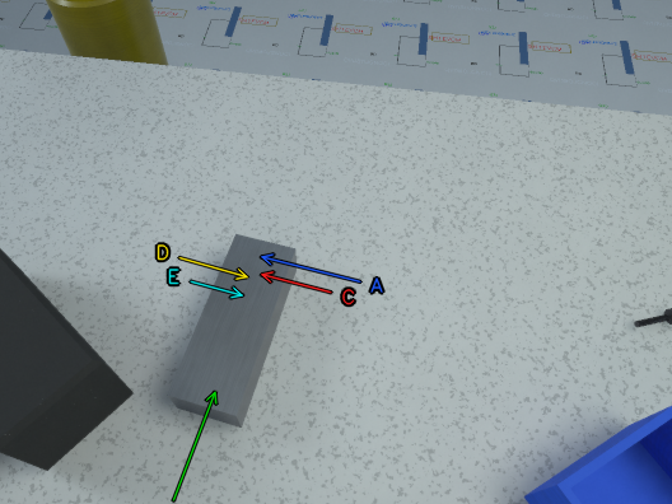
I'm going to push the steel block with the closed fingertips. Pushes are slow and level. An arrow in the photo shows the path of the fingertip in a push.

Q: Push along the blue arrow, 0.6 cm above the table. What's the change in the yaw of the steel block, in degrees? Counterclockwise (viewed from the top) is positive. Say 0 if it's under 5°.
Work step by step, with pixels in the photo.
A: The push goes from [360, 281] to [262, 257].
In the photo, it goes mostly left.
The center of mass is at [238, 325]. Projected to the push's height, it's at [239, 330].
The push's line passes above the center of mass.
Pushing left, above the center of mass, turns it counterclockwise.
Answer: 24
